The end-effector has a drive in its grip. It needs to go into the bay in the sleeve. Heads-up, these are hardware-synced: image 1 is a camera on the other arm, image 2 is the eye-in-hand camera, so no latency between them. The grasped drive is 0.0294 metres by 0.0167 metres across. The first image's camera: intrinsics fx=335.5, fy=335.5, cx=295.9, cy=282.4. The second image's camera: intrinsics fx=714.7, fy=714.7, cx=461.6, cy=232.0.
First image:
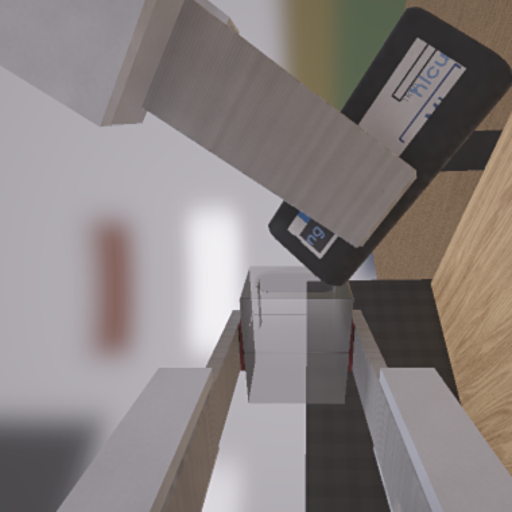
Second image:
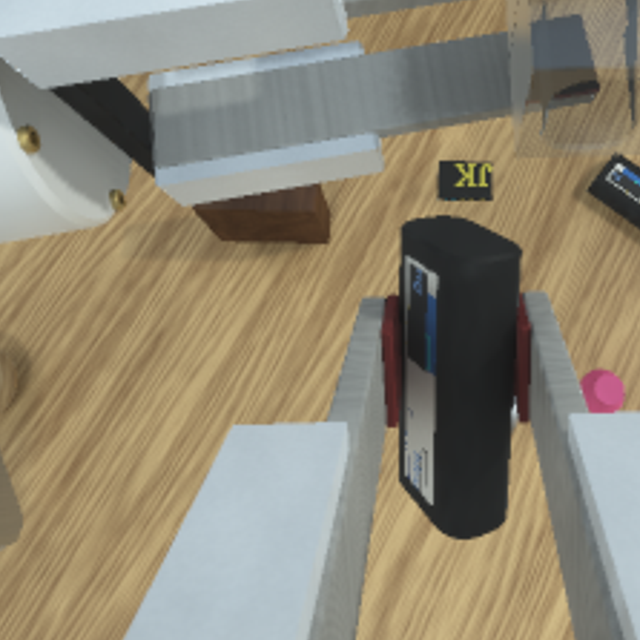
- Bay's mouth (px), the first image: (296, 280)
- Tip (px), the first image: (306, 254)
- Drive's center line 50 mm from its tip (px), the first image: (422, 97)
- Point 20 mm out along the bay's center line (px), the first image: (296, 233)
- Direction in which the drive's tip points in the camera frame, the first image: [-0.55, 0.72, 0.42]
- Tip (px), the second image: (458, 234)
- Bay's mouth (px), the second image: (595, 118)
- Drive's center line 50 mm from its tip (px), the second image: (452, 450)
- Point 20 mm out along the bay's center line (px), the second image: (604, 211)
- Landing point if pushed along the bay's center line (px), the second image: (454, 128)
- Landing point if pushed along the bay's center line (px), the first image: (305, 318)
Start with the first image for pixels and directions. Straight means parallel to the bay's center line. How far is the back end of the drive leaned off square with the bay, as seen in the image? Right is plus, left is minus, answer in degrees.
33°
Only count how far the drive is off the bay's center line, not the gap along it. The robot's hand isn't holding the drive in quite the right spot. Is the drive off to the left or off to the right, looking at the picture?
It's off to the right.
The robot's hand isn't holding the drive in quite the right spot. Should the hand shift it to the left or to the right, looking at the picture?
It should shift it to the left.
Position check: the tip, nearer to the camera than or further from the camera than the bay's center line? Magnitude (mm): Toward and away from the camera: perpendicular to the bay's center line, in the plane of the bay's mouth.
Nearer, 28.8 mm
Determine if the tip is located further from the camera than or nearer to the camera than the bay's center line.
Nearer
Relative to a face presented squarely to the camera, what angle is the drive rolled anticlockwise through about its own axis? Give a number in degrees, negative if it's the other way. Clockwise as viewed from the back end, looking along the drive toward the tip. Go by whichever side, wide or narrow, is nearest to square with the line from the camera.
-16
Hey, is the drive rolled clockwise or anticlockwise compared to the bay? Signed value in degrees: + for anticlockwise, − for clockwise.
-31
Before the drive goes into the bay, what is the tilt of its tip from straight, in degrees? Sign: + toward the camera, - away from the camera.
-3°
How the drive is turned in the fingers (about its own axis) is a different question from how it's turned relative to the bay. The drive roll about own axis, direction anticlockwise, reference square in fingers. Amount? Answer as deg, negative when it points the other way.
-30
